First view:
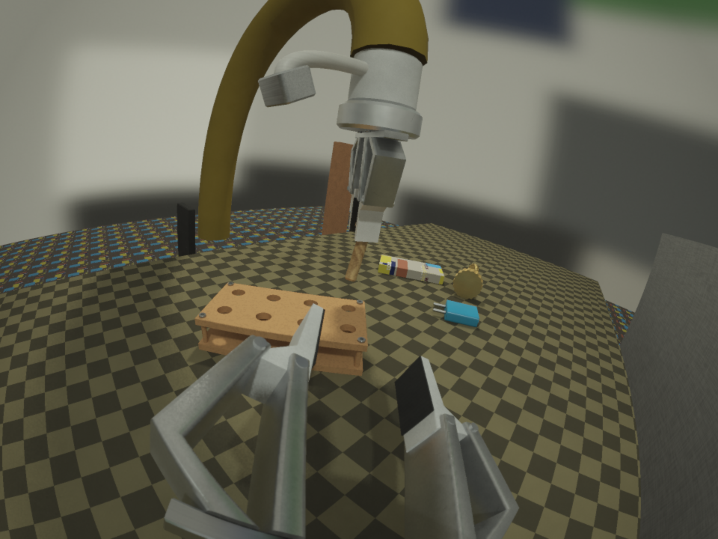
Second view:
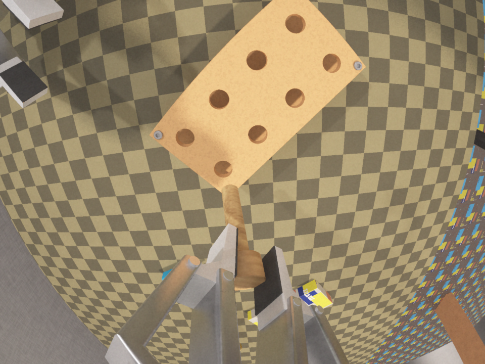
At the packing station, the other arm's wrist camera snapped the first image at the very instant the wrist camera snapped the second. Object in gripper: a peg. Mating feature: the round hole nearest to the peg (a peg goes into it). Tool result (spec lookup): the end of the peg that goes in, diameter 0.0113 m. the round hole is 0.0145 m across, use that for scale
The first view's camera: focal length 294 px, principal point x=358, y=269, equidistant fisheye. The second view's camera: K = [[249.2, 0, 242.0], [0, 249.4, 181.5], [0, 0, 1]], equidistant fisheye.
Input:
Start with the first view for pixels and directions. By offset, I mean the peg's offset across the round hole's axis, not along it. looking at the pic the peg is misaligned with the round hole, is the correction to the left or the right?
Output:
to the right
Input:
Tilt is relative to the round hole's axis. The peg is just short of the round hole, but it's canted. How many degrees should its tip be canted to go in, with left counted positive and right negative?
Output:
-9°
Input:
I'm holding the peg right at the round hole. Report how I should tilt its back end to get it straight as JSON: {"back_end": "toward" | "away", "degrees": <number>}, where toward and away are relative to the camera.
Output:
{"back_end": "toward", "degrees": 20}
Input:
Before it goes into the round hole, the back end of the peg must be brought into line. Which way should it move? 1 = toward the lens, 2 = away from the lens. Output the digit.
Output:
1
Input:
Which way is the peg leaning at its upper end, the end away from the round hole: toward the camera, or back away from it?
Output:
Back away from it
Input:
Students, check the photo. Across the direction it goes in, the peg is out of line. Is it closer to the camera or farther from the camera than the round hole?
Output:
Farther
